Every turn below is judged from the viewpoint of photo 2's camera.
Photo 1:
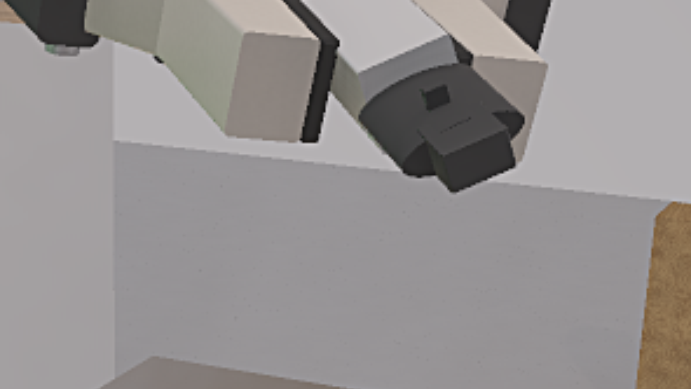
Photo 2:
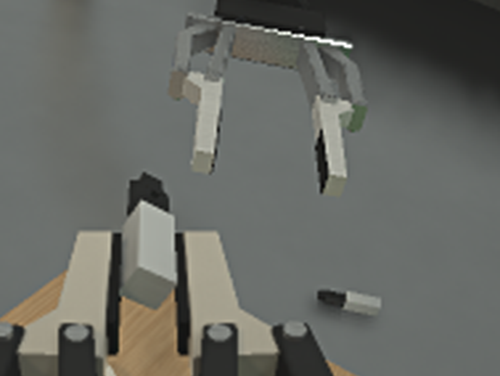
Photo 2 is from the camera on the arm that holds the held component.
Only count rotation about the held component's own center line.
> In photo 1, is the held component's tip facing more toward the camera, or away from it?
toward

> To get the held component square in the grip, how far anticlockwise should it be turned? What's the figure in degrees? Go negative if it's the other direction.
30
